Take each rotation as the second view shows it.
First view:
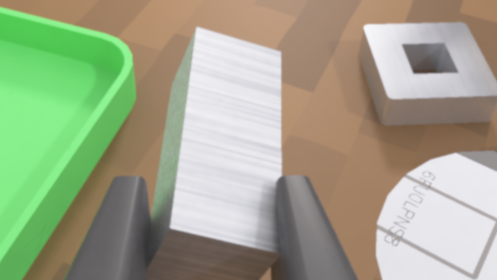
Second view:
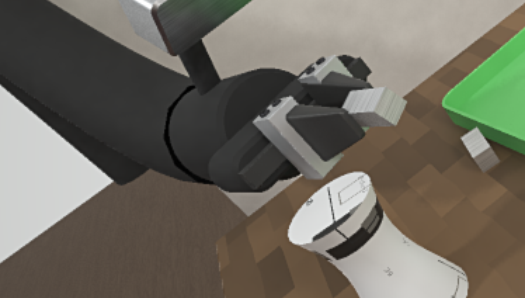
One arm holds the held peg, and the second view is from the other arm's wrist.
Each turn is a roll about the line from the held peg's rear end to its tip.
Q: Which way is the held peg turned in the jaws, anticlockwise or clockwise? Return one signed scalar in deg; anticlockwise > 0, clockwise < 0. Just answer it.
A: 18
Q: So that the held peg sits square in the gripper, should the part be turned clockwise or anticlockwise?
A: clockwise
